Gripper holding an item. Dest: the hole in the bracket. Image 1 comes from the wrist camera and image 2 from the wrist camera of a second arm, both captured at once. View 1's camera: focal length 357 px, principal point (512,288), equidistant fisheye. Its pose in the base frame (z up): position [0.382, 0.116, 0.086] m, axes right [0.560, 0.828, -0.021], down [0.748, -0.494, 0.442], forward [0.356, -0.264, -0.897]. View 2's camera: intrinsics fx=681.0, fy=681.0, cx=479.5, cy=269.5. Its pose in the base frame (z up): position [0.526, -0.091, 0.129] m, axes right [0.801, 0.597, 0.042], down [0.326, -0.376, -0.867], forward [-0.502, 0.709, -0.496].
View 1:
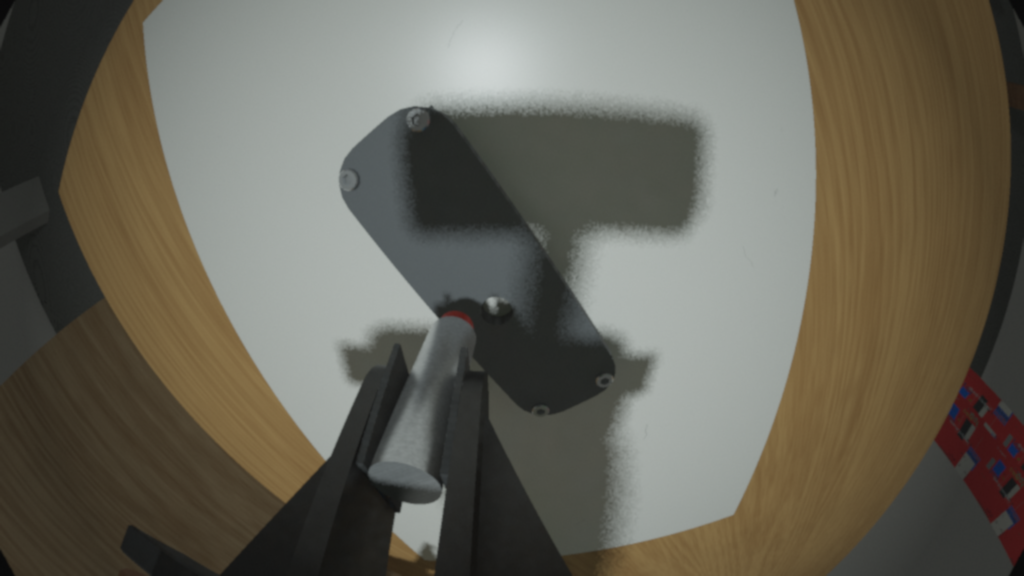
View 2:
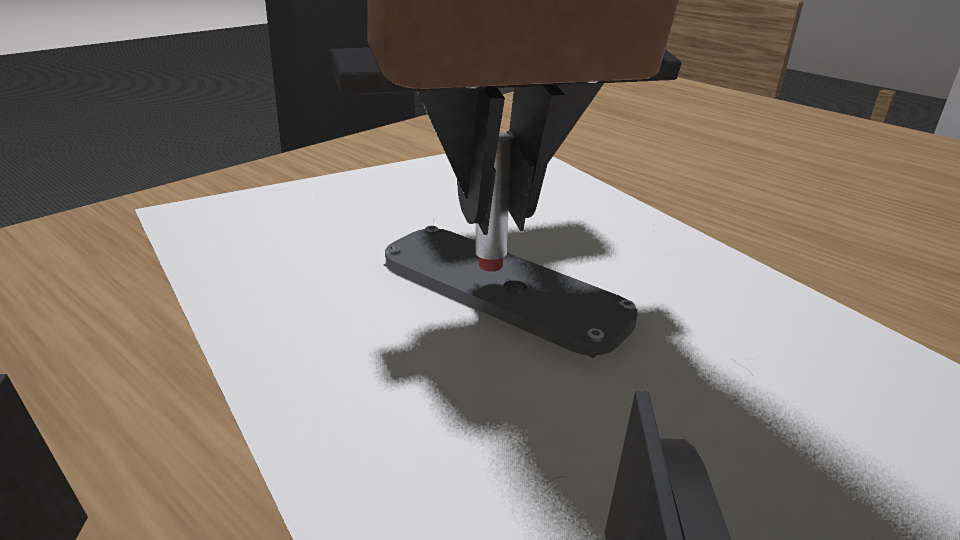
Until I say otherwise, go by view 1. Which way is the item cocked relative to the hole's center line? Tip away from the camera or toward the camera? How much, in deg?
away, 1.9°
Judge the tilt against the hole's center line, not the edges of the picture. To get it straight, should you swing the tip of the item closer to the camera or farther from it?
closer
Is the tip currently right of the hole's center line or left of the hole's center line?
left
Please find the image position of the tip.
(456,325)
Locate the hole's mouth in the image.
(496,311)
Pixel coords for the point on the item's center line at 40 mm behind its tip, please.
(413,455)
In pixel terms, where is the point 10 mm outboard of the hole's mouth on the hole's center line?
(494,332)
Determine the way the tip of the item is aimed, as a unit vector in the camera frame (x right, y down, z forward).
[0.04, -0.41, 0.91]
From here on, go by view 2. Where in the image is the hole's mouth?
(514,286)
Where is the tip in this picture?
(490,266)
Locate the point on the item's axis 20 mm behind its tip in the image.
(492,212)
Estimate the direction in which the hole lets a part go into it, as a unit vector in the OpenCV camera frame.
[-0.04, 0.87, 0.50]
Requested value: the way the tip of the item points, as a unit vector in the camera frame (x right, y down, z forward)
[-0.01, 0.88, 0.47]
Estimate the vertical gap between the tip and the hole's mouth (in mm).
8.9 mm
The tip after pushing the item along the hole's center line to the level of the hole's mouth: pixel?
(489,288)
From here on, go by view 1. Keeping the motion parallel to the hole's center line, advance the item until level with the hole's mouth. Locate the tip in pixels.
(461,307)
